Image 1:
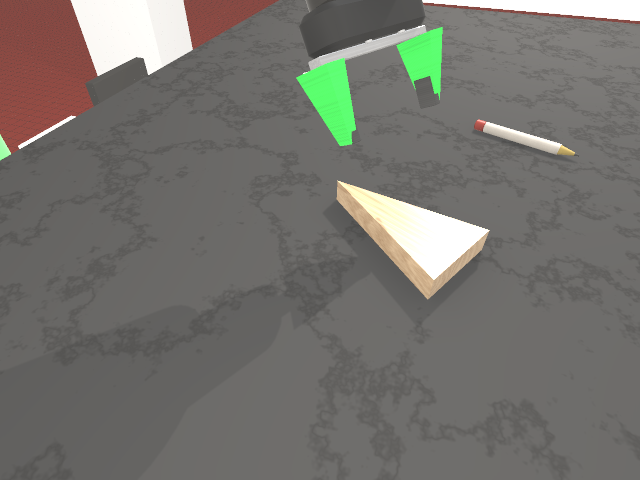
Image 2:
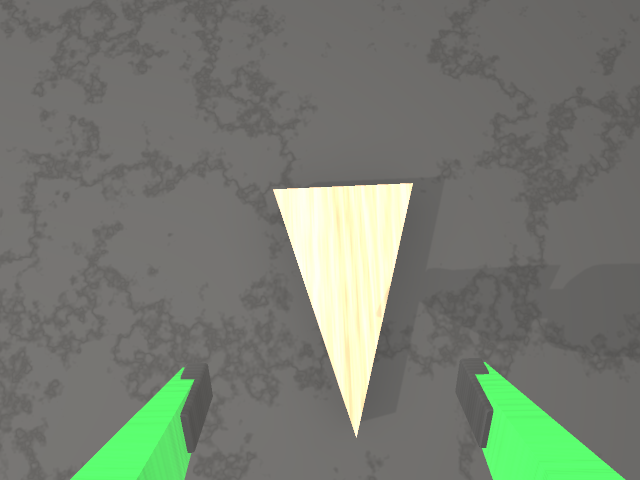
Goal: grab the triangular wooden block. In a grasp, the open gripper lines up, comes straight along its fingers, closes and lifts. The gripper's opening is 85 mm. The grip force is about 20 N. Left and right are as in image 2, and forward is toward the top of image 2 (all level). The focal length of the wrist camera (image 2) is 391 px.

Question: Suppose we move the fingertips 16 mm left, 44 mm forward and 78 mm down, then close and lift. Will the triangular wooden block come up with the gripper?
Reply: No.

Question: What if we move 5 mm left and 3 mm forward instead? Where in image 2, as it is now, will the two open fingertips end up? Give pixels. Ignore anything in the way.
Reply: (197, 370) and (442, 366)

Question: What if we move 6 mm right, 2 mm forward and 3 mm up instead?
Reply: (226, 374) and (477, 370)

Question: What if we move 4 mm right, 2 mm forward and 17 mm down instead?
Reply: (233, 365) and (451, 362)

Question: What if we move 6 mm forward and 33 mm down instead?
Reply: (232, 347) and (430, 344)
